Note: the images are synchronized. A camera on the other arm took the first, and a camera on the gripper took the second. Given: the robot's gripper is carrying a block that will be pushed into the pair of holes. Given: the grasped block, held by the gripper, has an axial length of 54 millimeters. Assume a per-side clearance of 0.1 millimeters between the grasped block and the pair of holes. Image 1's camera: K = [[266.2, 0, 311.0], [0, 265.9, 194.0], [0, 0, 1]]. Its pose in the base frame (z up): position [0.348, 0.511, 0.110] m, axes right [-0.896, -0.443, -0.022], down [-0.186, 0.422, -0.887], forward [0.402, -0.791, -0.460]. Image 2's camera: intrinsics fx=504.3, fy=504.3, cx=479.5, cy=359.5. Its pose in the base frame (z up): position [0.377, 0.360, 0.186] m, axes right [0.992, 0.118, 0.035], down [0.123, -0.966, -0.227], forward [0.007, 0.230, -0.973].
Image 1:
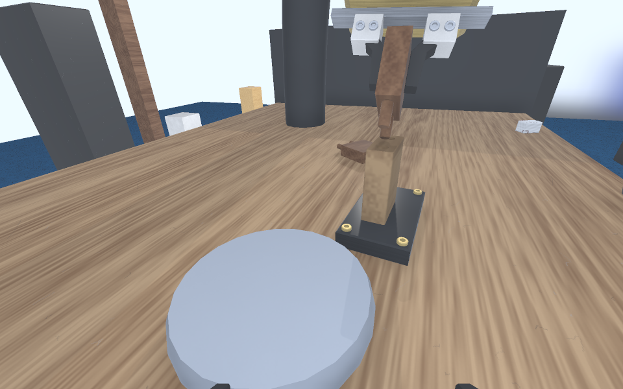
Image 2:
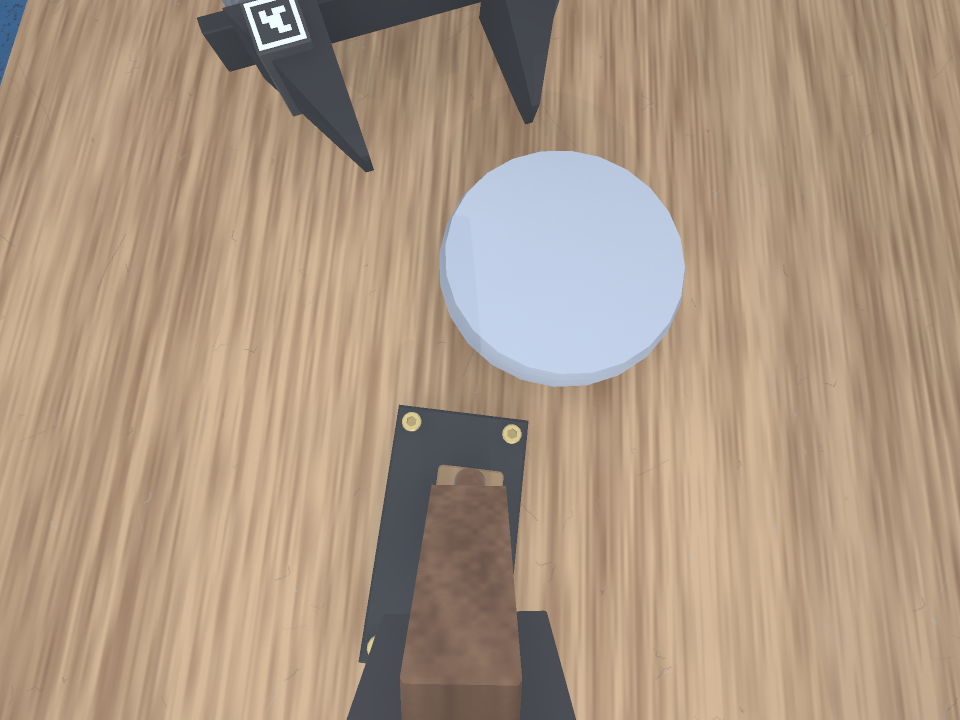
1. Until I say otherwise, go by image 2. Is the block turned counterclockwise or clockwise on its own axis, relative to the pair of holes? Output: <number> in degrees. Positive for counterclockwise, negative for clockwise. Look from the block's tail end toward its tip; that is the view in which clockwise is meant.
+6.1
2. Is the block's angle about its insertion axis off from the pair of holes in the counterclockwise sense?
Yes.
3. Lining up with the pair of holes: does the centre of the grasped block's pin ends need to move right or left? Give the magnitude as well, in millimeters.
Left, 2 mm
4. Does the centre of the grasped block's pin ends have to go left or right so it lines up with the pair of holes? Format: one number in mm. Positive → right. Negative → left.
-2
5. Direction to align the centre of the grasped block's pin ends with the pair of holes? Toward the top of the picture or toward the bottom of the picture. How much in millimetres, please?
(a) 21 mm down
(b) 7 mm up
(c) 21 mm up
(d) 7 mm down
d
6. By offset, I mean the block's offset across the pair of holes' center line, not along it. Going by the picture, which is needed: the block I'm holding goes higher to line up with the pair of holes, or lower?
lower
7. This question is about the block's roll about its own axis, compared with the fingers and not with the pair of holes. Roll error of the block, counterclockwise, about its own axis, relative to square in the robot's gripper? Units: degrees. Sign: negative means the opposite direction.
-2.9
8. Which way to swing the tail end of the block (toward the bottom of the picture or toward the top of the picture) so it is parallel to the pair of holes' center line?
Up
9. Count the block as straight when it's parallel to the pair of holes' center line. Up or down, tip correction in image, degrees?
Down 32.1°
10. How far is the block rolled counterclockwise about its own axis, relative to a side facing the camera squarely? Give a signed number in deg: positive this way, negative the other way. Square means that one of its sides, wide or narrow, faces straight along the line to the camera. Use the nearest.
+0.9
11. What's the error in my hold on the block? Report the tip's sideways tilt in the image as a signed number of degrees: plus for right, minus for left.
1.8°
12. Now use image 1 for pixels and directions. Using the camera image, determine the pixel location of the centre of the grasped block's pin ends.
[384, 132]
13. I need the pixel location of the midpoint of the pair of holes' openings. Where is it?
[386, 142]
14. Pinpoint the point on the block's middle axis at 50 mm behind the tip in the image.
[398, 52]
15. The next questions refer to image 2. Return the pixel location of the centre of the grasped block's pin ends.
[469, 520]
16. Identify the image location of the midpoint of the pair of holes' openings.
[462, 547]
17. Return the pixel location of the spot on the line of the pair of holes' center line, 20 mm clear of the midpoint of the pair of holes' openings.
[462, 561]
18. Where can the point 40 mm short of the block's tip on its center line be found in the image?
[463, 690]
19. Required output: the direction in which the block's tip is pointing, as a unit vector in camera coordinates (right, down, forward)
[0.00, -0.33, 0.95]
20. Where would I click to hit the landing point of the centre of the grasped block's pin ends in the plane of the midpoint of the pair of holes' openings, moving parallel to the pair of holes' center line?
[468, 517]
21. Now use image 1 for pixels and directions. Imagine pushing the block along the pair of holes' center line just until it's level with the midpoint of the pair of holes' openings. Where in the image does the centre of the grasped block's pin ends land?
[382, 145]
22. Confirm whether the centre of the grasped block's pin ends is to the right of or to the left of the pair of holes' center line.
Left
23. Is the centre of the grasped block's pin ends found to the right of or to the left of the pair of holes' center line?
Left
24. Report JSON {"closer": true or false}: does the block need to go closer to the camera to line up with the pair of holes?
{"closer": false}
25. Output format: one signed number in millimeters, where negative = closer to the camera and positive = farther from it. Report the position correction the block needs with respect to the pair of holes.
7
